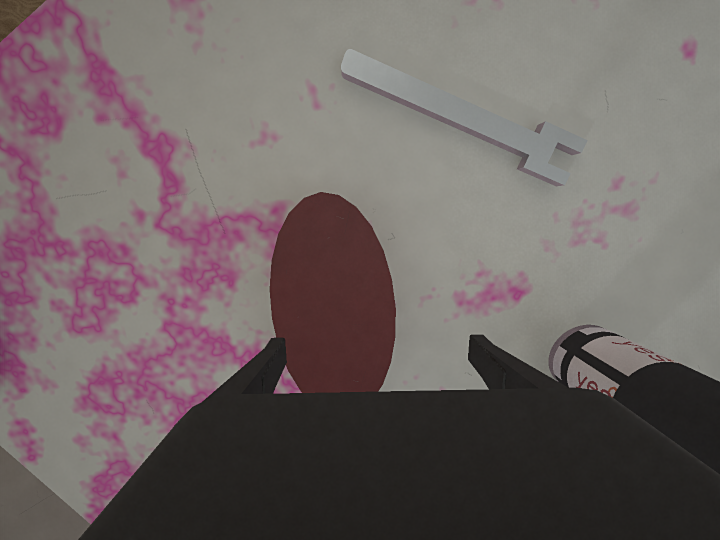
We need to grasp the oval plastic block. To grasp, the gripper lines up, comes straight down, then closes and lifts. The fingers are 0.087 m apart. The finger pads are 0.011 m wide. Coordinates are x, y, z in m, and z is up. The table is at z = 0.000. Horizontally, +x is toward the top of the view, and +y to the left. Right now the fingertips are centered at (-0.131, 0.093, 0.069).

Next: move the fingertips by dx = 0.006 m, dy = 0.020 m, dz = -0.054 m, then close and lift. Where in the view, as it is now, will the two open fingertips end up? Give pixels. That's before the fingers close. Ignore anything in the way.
(276, 301) and (407, 299)

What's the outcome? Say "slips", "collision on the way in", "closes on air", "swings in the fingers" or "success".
success
